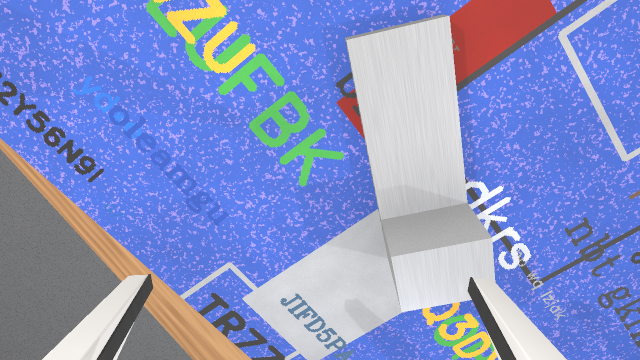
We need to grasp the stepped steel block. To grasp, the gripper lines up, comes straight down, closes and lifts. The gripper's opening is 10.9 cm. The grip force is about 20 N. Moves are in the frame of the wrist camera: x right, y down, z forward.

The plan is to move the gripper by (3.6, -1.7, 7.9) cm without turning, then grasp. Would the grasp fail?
No

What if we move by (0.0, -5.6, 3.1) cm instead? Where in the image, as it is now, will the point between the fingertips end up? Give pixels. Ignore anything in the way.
(312, 131)

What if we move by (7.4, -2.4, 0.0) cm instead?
(524, 212)

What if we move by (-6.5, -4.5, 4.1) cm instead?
(166, 158)
